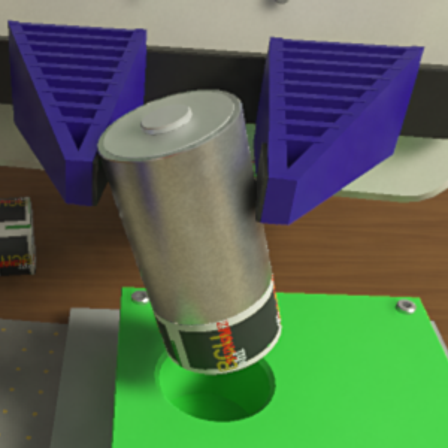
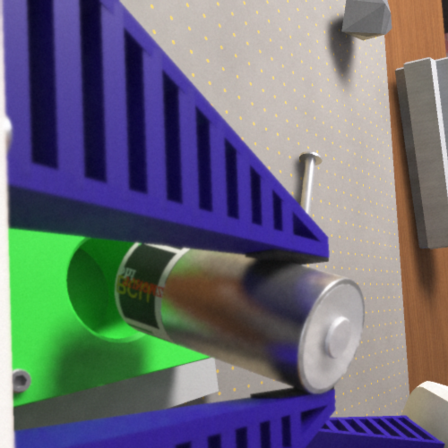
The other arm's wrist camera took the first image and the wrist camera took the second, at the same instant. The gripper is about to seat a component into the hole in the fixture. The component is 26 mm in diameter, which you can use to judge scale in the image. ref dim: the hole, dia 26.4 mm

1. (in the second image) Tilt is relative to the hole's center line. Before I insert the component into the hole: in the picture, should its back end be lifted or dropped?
Lifted
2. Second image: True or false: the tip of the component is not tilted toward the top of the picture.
False
